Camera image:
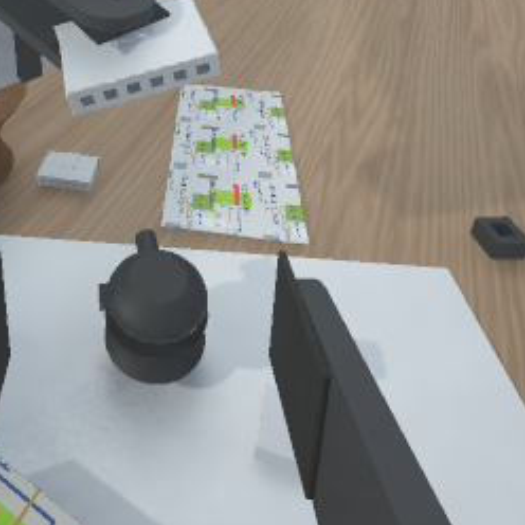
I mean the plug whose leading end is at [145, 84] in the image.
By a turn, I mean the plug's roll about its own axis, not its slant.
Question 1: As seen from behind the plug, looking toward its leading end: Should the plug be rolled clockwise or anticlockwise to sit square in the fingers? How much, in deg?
15° anticlockwise
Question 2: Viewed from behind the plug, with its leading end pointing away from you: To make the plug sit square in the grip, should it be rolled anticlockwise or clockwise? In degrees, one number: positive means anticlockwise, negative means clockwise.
15
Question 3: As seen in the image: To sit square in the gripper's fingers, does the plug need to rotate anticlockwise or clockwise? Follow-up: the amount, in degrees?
15° clockwise
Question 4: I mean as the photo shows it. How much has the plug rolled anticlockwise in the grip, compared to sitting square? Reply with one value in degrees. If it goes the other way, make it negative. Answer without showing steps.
15
